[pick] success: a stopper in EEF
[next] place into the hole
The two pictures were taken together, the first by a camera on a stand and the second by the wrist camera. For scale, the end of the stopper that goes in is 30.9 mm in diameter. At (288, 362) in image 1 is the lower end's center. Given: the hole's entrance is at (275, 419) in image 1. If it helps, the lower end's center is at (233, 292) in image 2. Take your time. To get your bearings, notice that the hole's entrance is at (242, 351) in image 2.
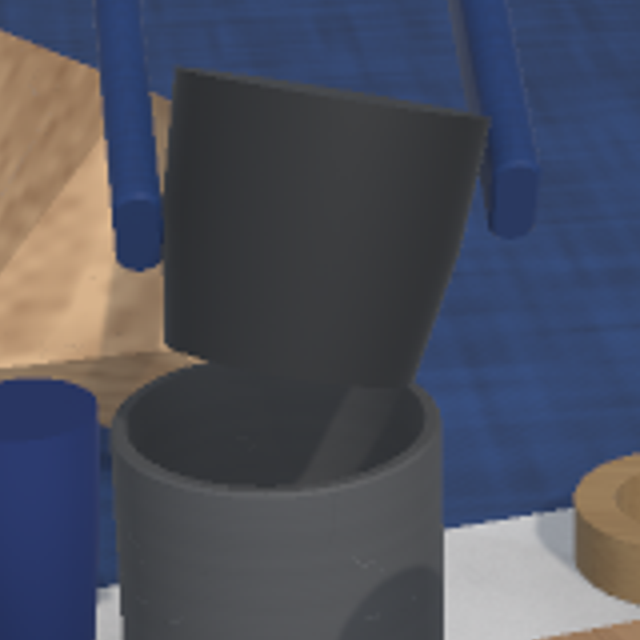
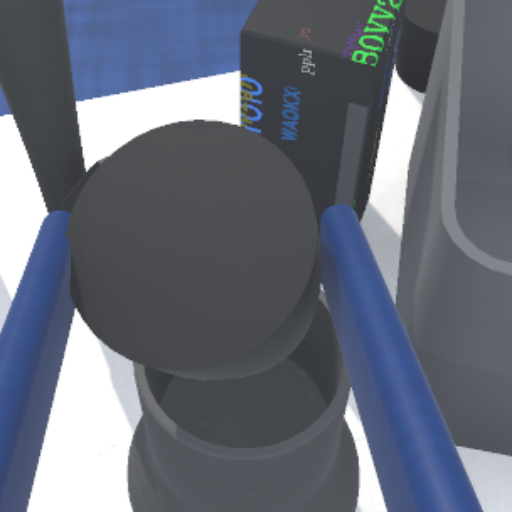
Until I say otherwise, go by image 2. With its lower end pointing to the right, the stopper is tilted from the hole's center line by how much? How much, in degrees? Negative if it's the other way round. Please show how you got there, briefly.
Lower end at (233, 292)
20 mm back along its center line: (201, 256)
If it were straight, that would be at (232, 215)
The difference has a component of 30.2 px to the left
At about 7.4 px/mm, that's 30.2 / 7.4 = 4.1 mm
Its top leans asin(4.1 / 20) = 12° that way, so its lower end points to the right
Final answer: 12

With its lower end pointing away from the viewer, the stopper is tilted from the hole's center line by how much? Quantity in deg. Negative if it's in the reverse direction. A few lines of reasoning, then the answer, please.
Lower end at (233, 292)
20 mm back along its center line: (201, 256)
If it were straight, that would be at (232, 215)
The difference has a component of 35.4 px toward the viewer
At about 6.06 px/mm, that's 35.4 / 6.06 = 5.8 mm
Its top leans asin(5.8 / 20) = 17° that way, so its lower end points away from the viewer
Final answer: 17

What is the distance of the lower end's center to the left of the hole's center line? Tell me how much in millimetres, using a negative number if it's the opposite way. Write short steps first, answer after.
Lower end at (233, 292), hole at (242, 351)
Gap along the axis ≈ 9.0 mm
Pushed straight in, it lands at (233, 321)
Its miss has a component of 9.0 px to the left
Scale that way ≈ 6.22 px/mm
Offset = 9.0 / 6.22 = 1.4 mm
Final answer: 1.4

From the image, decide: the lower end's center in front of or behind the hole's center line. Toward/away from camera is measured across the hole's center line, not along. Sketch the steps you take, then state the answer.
Image 2: lower end at (233, 292), hole at (242, 351)
Image 1: lower end at (288, 362), hole at (275, 419)
Let g be the gap along the axis, d the offset away from image 2's camera, and s the offset to the right in image 2
s ≈ -1.5 mm
In image 2 it looks 8.9 mm out along the axis: 0.46 g + 0.89 d + 0.01 s = 8.9
In image 1 it looks 5.8 mm out along the axis: 0.9 g - 0.43 d - 0.01 s = 5.8
Solving: g = 9.0 mm, d = 5.4 mm
Final answer: Behind

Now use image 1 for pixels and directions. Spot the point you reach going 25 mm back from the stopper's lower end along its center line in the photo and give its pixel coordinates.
(327, 122)

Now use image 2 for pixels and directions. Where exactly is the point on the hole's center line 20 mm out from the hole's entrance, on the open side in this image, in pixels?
(243, 284)

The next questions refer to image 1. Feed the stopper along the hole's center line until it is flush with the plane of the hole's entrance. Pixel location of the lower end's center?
(291, 440)
